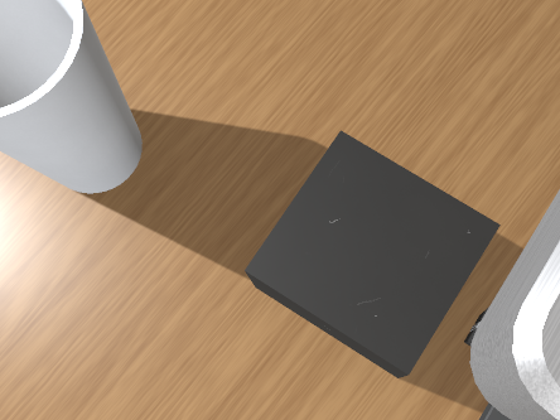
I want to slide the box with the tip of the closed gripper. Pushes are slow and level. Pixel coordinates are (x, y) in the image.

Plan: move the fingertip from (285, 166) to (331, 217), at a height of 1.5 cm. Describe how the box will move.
It slides along with almost no turn.
